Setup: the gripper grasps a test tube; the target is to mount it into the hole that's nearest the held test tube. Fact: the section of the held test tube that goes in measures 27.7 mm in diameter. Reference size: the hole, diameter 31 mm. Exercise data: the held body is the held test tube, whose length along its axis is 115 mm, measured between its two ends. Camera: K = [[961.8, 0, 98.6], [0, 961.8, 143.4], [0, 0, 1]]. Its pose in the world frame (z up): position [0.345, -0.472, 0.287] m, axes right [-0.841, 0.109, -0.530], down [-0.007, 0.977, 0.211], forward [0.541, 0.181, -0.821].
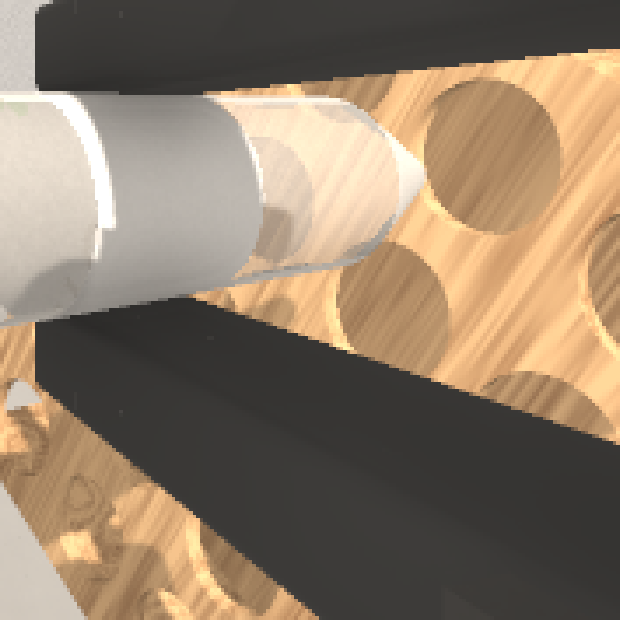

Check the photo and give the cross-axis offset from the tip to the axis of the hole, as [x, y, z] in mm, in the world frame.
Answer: [-0.6, -2.5, -0.3]
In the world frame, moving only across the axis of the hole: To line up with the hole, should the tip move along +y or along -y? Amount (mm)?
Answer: 2.5 mm -y
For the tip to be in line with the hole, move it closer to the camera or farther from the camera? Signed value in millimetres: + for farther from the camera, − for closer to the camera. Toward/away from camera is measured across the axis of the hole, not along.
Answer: -0.8
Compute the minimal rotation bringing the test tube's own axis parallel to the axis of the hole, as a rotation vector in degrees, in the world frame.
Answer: [0, 0, 0]
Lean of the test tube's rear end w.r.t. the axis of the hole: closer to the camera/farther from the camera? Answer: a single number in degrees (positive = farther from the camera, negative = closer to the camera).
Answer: 0
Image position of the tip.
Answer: (408, 175)
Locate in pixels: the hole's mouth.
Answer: (482, 157)
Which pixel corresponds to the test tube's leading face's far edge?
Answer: (391, 176)
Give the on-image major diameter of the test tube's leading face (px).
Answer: 39
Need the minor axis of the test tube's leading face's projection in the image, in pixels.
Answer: 34
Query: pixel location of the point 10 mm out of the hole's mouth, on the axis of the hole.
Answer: (455, 158)
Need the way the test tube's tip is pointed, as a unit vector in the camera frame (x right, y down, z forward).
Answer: [0.76, -0.02, 0.65]
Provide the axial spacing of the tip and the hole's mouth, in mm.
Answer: 25.3
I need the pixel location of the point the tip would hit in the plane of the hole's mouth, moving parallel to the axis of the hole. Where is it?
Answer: (479, 169)
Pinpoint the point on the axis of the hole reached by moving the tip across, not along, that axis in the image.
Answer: (411, 161)
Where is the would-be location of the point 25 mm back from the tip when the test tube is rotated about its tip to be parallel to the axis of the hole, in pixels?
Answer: (323, 182)
